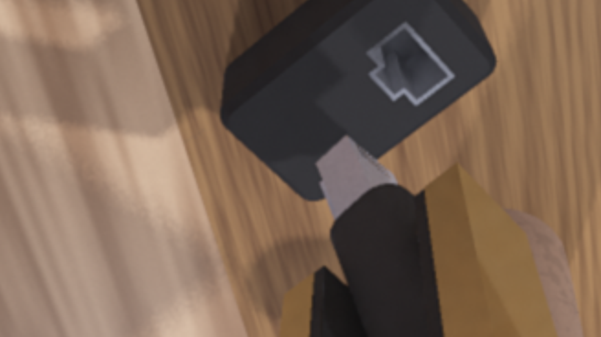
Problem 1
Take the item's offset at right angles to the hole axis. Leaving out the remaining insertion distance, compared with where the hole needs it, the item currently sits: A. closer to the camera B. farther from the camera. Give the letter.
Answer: B

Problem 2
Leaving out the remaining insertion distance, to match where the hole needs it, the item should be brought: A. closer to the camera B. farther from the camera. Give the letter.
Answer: A

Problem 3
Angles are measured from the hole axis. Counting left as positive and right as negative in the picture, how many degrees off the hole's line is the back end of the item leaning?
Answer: -10.1°

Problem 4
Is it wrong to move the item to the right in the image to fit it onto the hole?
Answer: No

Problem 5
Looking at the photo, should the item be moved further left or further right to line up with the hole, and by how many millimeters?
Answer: Further right, 12.3 mm

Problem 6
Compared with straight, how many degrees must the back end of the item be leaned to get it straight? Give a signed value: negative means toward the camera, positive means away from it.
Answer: -4.7°
